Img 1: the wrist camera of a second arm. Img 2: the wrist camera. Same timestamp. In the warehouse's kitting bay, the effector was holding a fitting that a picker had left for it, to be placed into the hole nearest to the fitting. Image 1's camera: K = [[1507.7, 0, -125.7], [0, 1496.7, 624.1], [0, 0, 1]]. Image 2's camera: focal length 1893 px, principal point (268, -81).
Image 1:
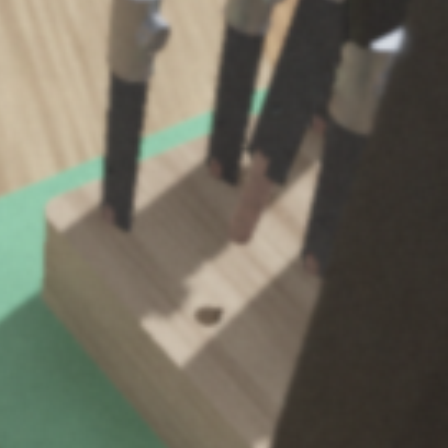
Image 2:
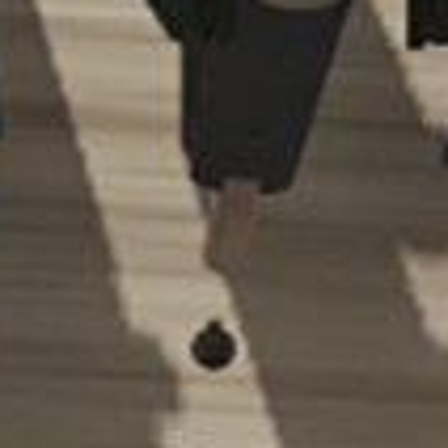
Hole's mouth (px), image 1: (207, 316)
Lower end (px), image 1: (239, 236)
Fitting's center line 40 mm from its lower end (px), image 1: (316, 30)
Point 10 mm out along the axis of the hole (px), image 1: (215, 274)
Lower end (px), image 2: (221, 255)
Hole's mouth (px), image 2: (213, 348)
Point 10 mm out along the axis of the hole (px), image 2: (216, 314)
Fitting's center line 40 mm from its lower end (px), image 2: (278, 28)
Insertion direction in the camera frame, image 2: [-0.06, 0.53, 0.85]
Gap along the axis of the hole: 17 mm
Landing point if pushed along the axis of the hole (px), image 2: (215, 315)
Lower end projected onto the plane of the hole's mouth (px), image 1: (225, 308)
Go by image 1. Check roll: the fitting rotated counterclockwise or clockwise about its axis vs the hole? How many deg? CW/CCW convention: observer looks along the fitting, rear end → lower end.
0°
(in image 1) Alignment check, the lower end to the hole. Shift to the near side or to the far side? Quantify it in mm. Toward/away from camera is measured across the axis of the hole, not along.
Near side, 2 mm
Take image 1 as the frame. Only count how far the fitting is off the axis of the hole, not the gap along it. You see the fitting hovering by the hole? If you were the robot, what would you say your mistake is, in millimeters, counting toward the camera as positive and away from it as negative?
-2 mm
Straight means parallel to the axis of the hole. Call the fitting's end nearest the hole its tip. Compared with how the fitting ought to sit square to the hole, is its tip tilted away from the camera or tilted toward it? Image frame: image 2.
Toward it
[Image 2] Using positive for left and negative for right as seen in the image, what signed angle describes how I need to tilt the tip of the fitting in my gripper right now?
-4°
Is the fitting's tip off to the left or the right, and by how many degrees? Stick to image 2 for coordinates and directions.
The left, 4°
